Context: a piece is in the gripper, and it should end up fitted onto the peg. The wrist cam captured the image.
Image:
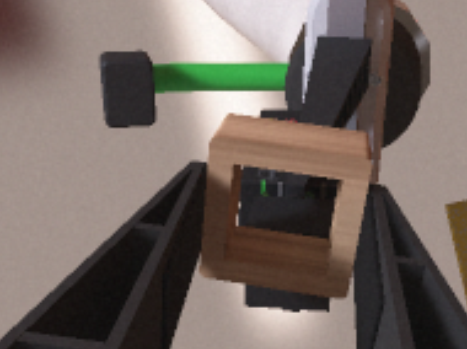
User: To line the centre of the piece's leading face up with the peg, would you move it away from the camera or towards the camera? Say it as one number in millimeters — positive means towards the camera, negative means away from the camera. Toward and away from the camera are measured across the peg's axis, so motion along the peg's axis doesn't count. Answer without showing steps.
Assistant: -20.6
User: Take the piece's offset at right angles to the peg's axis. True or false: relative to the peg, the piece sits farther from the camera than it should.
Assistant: False
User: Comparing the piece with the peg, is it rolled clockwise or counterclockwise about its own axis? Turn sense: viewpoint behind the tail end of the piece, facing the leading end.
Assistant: Clockwise
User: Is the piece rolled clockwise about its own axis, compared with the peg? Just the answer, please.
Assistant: Yes
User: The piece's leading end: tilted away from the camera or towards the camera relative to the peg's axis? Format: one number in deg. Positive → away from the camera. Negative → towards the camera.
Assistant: 0
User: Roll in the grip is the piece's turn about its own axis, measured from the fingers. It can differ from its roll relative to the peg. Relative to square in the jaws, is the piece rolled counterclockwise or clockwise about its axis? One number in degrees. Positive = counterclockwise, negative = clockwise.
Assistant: 0
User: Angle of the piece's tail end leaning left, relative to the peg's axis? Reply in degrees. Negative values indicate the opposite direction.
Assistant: 2
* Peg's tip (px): [288, 271]
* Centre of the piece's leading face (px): [288, 189]
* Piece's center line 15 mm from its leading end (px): [281, 218]
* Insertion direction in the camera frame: [0.09, -0.41, 0.91]
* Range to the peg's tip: 15.3 cm
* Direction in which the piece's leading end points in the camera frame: [0.12, -0.41, 0.90]
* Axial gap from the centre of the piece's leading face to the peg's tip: 0.7 mm
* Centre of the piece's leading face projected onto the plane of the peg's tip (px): [288, 188]
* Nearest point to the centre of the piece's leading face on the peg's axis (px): [287, 273]
